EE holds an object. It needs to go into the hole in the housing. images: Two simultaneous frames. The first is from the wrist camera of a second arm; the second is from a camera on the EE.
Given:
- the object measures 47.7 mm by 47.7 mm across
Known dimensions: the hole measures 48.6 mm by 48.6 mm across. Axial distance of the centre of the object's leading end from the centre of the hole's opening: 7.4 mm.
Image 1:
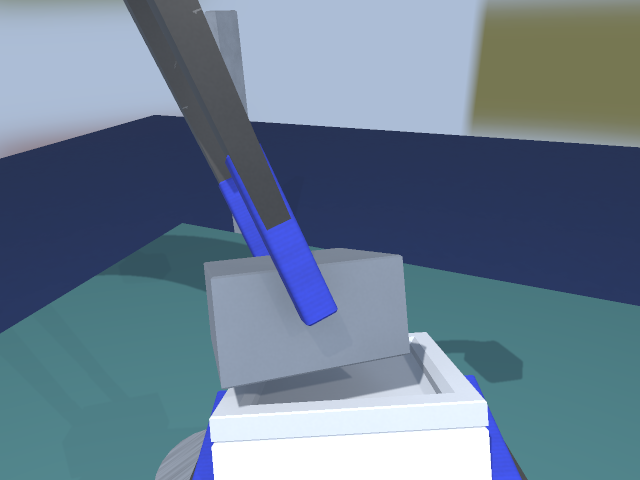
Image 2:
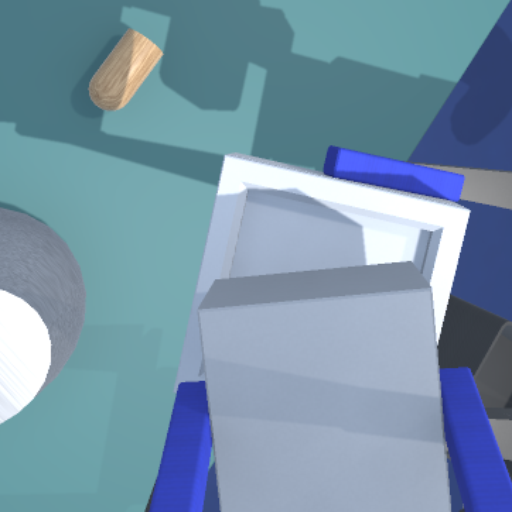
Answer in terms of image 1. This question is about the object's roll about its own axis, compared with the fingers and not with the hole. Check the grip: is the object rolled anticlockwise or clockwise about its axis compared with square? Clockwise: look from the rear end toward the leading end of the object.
anticlockwise
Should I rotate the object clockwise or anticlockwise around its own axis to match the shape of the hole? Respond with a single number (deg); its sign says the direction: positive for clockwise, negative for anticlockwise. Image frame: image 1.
18
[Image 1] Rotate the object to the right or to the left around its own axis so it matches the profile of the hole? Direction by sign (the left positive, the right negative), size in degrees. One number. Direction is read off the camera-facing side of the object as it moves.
18
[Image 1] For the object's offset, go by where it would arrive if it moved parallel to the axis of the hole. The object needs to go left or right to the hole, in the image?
Right
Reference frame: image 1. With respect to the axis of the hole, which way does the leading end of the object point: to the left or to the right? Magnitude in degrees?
right, 1°
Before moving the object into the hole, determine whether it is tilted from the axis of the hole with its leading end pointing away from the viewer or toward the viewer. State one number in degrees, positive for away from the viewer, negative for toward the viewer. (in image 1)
1
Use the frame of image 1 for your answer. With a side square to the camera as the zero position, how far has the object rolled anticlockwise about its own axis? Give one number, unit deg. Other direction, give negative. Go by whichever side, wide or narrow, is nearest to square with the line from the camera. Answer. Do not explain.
12
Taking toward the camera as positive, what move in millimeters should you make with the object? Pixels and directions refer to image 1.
-3.0 mm
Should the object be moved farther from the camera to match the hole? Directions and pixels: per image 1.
Yes
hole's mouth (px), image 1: x=343, y=364
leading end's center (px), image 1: x=298, y=346
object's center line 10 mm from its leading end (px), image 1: x=295, y=312
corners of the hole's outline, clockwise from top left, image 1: x=274, y=347, x=409, y=338, x=444, y=390, x=247, y=402
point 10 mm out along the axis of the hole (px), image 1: x=340, y=331
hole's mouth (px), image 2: x=319, y=303
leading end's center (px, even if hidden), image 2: x=322, y=364
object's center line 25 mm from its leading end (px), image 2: x=325, y=411
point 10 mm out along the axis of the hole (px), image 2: x=319, y=314
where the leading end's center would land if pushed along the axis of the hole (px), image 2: x=322, y=354
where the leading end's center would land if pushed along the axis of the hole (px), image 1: x=300, y=371
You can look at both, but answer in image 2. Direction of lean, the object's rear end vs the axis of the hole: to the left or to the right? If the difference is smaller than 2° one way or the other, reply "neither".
neither
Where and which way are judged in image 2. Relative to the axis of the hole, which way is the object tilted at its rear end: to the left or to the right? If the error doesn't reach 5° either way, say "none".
none
